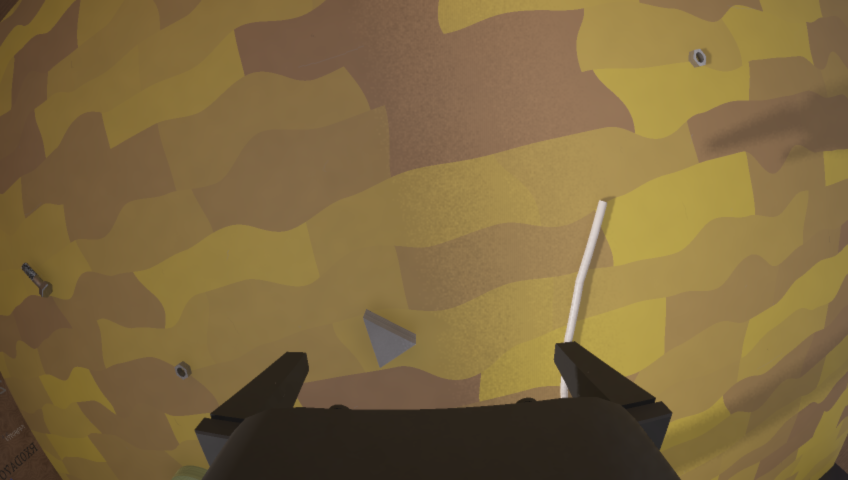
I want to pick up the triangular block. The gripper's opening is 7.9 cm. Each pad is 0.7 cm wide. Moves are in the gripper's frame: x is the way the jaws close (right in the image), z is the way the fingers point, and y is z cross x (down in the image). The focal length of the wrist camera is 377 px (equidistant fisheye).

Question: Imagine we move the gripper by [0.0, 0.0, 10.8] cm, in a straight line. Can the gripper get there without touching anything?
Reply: Yes.
